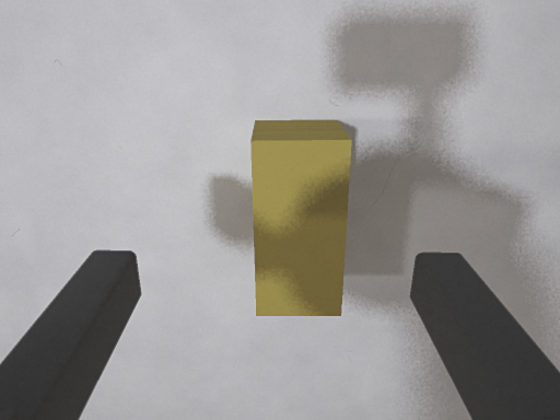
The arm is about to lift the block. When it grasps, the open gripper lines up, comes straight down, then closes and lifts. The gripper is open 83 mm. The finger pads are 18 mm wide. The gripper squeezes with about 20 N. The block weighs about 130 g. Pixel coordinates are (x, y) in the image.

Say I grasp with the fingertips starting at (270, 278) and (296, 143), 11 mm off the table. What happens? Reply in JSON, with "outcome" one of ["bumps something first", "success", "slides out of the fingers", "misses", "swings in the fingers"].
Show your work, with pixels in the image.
Way in: a finger hits the block at (283, 315).
Answer: {"outcome": "bumps something first"}
